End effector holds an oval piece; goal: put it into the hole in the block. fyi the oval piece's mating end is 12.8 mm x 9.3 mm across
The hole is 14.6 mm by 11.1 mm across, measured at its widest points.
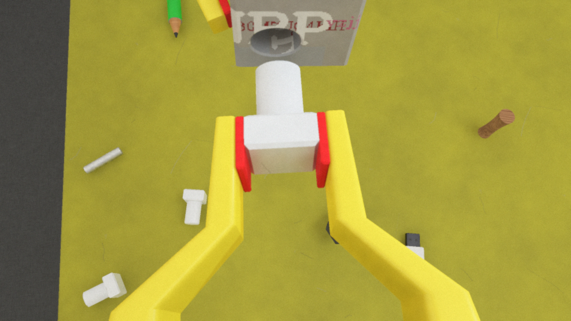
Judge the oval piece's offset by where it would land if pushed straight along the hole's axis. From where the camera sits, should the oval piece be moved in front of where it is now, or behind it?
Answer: in front
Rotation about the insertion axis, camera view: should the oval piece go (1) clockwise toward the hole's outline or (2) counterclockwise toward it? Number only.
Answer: 1
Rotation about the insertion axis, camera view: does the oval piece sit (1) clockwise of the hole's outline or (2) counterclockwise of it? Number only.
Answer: 2
